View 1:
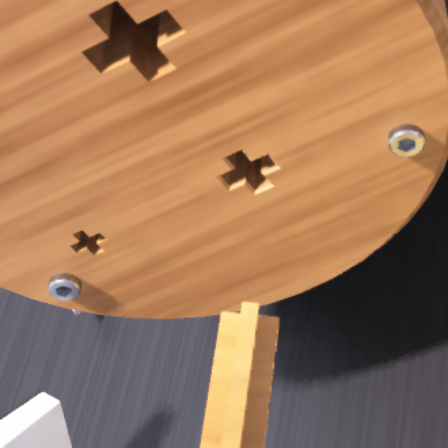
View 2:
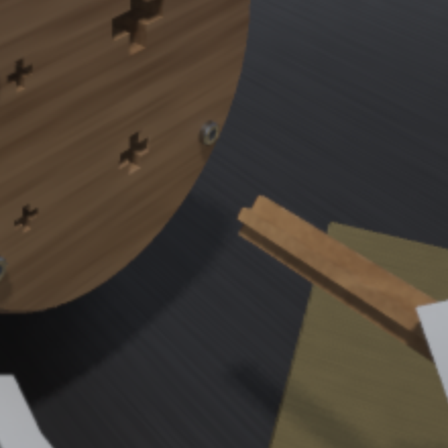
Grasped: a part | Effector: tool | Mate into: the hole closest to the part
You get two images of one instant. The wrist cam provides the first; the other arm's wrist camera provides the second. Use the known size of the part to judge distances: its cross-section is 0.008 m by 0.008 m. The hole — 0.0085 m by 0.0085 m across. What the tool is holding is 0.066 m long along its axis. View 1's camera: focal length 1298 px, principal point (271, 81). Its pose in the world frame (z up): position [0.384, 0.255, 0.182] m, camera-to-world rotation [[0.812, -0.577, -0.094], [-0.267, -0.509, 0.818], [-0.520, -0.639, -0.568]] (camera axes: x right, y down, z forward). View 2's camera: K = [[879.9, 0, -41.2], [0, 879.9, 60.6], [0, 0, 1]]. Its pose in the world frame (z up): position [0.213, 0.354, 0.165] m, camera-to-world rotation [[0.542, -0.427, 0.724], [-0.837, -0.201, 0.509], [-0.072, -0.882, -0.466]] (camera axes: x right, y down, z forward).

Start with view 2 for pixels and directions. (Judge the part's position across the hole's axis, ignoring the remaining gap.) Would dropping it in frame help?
No

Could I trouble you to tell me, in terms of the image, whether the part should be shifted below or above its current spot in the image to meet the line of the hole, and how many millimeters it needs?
Above, 1 mm

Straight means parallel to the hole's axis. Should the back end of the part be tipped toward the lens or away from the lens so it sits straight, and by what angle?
Away from the lens, 6°

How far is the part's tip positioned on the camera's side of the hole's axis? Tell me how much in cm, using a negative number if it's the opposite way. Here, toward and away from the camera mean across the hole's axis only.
0.0

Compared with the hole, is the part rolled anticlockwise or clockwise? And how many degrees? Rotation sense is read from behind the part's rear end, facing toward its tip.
clockwise, 33°

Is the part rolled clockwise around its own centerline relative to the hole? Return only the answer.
yes

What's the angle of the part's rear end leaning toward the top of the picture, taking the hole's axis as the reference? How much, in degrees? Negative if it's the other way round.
-5

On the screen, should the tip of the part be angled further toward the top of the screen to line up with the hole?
No
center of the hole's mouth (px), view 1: (248, 172)
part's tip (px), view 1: (250, 316)
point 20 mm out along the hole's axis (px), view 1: (247, 273)
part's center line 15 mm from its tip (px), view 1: (237, 413)
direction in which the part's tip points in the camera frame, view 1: [0.10, -0.70, 0.70]
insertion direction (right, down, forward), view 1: [-0.01, -0.66, 0.75]
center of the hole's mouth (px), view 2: (135, 152)
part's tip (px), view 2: (250, 214)
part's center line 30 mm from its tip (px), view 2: (400, 309)
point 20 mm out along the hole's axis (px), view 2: (217, 194)
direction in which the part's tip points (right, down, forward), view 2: [-0.53, -0.36, 0.77]
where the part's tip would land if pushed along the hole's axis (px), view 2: (134, 155)
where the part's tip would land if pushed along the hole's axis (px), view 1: (250, 175)
